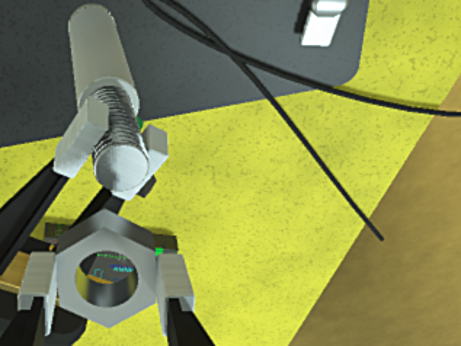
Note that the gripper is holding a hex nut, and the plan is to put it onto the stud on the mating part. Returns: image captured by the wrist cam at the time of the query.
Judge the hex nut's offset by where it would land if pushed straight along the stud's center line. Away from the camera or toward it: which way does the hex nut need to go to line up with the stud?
toward

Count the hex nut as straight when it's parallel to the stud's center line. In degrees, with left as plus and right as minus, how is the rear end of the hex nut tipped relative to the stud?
+3.0°

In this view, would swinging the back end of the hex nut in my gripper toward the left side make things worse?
Yes

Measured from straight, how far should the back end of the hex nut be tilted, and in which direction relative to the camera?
16.1°, away from the camera

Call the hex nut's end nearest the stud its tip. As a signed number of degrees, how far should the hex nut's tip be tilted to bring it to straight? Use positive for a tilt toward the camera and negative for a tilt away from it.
+16.1°

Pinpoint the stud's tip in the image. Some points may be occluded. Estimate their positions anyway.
[121, 168]

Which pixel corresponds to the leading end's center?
[106, 257]

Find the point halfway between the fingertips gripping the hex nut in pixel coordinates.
[106, 271]

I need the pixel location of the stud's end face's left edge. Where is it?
[95, 173]

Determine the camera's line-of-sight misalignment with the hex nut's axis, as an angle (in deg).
25.2 degrees

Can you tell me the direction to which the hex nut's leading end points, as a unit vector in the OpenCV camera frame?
[0.01, -0.40, 0.92]

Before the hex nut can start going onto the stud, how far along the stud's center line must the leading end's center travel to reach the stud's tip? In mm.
16 mm

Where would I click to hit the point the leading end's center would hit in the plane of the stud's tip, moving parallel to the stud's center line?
[102, 229]

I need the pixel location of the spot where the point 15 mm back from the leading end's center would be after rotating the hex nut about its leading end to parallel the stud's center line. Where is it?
[110, 286]

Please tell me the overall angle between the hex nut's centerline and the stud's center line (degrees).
16.4 degrees
